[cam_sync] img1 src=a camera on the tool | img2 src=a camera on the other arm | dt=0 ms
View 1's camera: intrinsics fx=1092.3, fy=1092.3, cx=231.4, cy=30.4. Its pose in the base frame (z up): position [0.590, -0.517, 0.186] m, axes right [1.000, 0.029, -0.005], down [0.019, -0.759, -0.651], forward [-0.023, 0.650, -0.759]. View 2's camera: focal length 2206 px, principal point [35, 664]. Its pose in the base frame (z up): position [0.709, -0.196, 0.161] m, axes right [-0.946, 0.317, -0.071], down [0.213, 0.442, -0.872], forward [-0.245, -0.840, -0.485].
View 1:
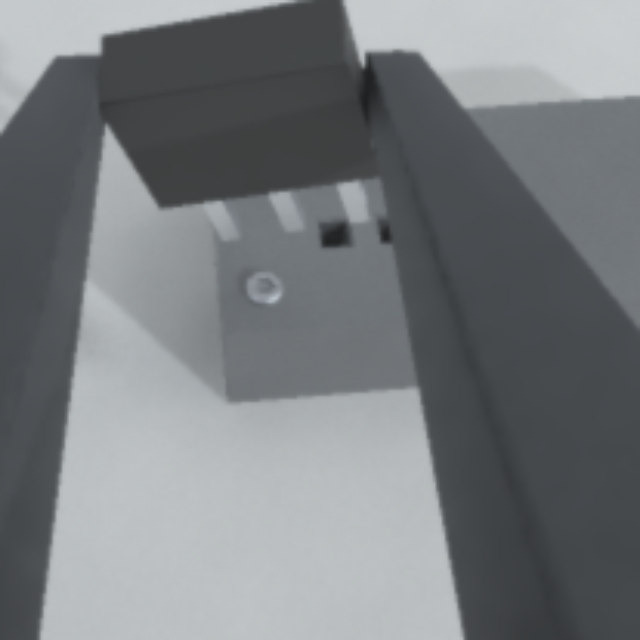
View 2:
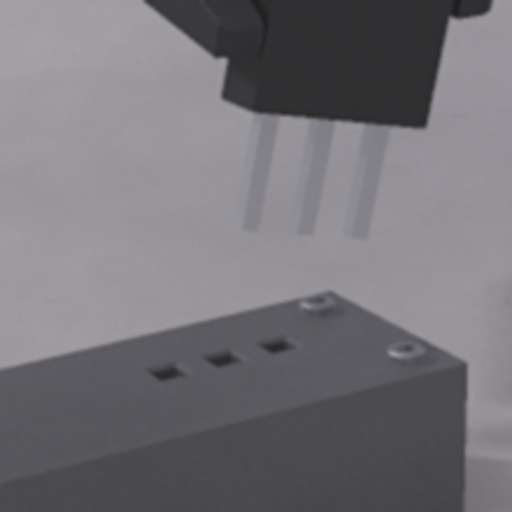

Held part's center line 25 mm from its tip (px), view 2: [339, 34]
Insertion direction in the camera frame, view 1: [0.01, 0.65, 0.76]
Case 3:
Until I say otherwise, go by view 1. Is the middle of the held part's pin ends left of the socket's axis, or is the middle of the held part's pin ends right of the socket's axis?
Left
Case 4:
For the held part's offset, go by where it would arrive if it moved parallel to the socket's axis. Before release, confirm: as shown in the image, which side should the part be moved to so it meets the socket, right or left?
Right
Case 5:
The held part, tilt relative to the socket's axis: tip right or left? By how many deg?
Right, 13°
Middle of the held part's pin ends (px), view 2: [301, 232]
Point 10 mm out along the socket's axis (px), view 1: [401, 187]
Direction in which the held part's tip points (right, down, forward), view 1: [0.25, 0.60, 0.76]
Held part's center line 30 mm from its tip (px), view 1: [235, 85]
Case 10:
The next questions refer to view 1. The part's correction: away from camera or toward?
Away from the camera.
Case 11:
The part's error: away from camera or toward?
Toward the camera.
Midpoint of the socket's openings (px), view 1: [393, 227]
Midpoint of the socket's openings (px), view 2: [225, 357]
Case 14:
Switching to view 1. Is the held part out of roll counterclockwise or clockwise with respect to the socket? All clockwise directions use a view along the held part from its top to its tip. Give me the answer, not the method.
Clockwise
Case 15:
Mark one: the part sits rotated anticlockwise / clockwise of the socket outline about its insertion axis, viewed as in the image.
clockwise
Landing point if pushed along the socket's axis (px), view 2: [302, 322]
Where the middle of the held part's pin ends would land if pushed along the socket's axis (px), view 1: [291, 270]
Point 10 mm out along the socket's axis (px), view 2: [222, 282]
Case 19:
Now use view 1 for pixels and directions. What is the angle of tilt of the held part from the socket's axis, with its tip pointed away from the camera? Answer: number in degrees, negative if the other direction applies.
+5
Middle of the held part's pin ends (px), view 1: [295, 222]
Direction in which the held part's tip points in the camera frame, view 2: [-0.15, 0.92, 0.37]
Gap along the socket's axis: 12.2 mm
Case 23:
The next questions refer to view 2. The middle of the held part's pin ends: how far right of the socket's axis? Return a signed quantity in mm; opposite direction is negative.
+10.0
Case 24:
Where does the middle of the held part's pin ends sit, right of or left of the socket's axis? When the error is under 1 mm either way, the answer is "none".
Right
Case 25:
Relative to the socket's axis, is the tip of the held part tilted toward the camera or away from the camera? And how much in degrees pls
Toward, 8°
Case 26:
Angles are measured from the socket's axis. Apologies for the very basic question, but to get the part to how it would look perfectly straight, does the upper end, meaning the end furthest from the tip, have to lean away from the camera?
No
